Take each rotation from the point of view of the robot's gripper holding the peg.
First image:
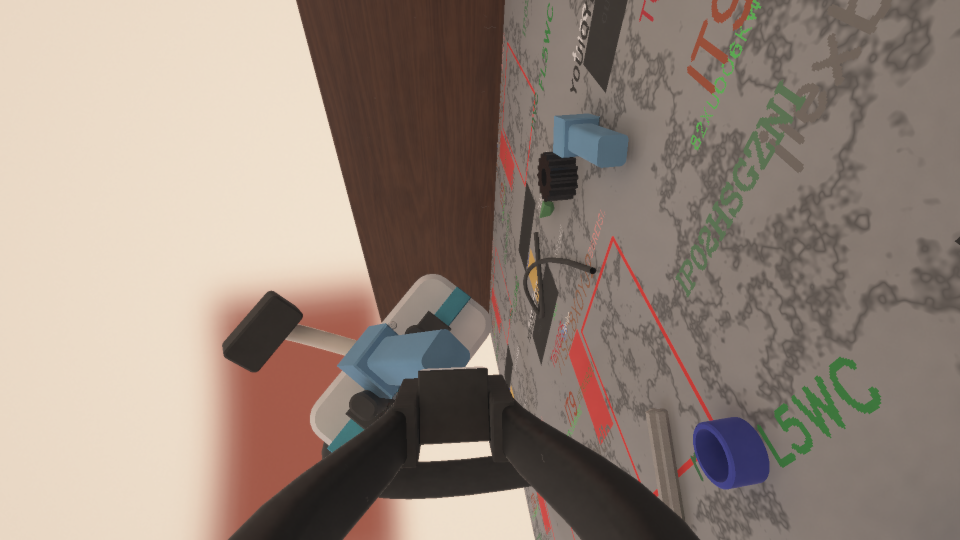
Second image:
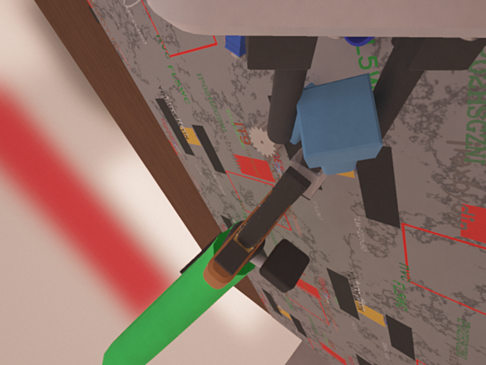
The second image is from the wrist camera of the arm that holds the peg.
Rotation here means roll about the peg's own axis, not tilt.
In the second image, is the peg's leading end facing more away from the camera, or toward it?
Away
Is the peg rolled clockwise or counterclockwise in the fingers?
Counterclockwise
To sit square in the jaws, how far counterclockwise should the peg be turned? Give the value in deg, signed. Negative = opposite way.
-5.1
